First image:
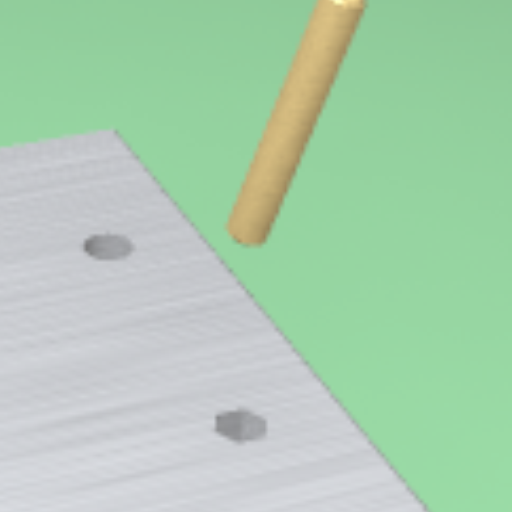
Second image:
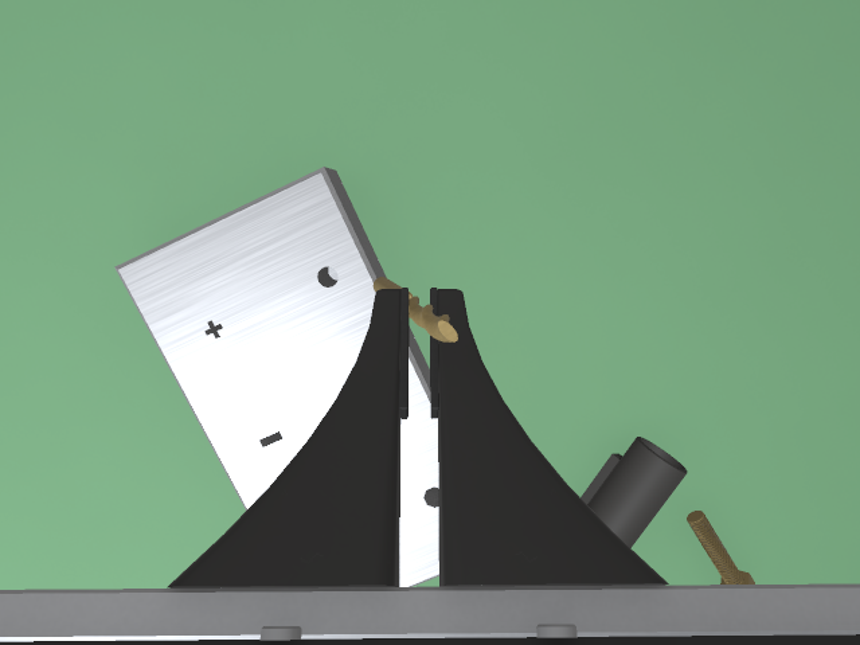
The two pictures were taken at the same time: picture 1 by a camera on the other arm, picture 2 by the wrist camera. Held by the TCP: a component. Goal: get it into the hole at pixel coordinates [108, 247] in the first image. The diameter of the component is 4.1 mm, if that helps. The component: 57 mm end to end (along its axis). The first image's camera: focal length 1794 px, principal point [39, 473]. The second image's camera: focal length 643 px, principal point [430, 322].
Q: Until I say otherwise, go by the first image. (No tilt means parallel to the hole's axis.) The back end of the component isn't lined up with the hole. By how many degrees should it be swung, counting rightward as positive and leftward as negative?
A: -15.2°
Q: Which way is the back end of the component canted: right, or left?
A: It's canted right.
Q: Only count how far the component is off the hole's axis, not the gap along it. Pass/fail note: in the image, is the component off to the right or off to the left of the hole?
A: Off to the right
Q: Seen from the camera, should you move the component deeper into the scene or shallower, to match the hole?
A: Deeper
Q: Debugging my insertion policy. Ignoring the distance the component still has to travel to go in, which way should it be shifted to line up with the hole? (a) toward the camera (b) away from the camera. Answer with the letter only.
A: b
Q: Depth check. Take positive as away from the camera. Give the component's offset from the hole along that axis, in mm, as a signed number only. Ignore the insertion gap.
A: -1.4
